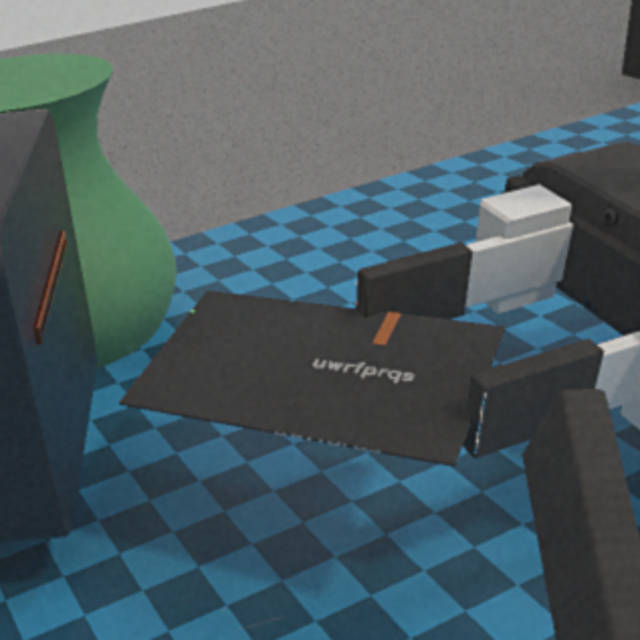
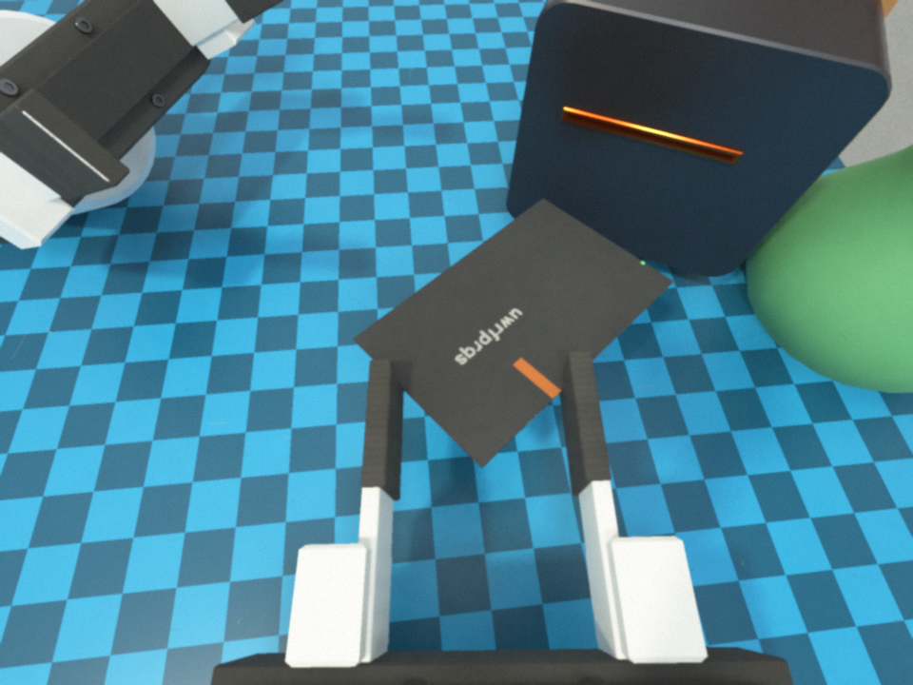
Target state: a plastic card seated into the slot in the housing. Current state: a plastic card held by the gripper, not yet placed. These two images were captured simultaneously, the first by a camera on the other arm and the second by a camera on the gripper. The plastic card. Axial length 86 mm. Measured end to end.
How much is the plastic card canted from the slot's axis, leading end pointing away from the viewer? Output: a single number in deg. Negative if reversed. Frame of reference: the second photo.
5
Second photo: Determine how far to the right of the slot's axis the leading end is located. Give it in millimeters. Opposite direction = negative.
-5.4
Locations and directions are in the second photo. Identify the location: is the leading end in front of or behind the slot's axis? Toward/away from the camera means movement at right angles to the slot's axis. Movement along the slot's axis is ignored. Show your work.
The second photo: leading end at (604, 237), slot at (648, 136)
The first photo: leading end at (165, 343), slot at (54, 282)
Let g be the gap along the axis, d the offset away from the second photo's camera, and s the offset to the right in the second photo
s ≈ -5.4 mm
In the second photo it looks 32.2 mm out along the axis: 0.59 g + 0.81 d + 0.02 s = 32.2
In the first photo it looks 28.3 mm out along the axis: 0.98 g + 0.1 d + 0.15 s = 28.3
Solving: g = 27.7 mm, d = 19.7 mm
Answer: Behind
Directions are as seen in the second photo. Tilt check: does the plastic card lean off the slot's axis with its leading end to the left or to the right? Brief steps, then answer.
Leading end at (604, 237)
50 mm back along its center line: (502, 322)
If it were straight, that would be at (569, 362)
The difference has a component of 74.9 px to the left
At about 3.4 px/mm, that's 74.9 / 3.4 = 22.0 mm
Its tail end leans asin(22.0 / 50) = 26° that way, so its leading end points to the right
Answer: Right
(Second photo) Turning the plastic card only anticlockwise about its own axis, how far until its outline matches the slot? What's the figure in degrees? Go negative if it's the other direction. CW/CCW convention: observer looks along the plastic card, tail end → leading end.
-5
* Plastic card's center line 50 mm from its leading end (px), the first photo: (338, 369)
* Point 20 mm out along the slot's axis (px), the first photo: (128, 275)
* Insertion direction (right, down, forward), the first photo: [-1.00, 0.09, 0.04]
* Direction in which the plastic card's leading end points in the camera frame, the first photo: [-0.89, -0.15, 0.42]
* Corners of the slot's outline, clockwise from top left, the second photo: (568, 113), (734, 156), (731, 161), (566, 118)
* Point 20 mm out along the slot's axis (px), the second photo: (637, 178)
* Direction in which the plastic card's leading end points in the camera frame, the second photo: [0.72, -0.59, 0.36]
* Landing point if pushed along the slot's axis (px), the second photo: (619, 182)
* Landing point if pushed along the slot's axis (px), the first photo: (67, 352)
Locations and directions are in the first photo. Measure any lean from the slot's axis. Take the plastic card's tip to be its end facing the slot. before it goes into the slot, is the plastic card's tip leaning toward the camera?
no
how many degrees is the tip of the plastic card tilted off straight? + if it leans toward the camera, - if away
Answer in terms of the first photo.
-24°
